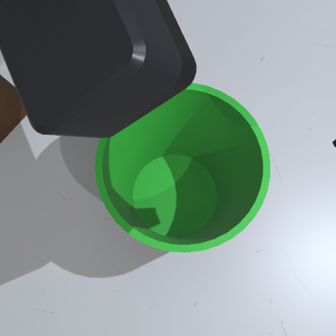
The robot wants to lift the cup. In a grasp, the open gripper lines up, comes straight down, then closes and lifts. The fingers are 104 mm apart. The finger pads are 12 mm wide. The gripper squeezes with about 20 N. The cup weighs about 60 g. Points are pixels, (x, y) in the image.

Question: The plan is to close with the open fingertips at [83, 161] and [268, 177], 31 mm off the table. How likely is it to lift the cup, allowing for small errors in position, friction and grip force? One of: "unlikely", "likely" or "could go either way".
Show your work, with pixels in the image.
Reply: Way in: clear.
The fingers overlap it by 45 mm from their tips.
Width at the pads: 78 mm
Once gripped, the pads press on it about 10° from head-on.
Weight: about 60 g
Center of mass: [177, 183], 9 mm horizontally from the middle of where it's gripped
The pads can hold that.
Answer: likely
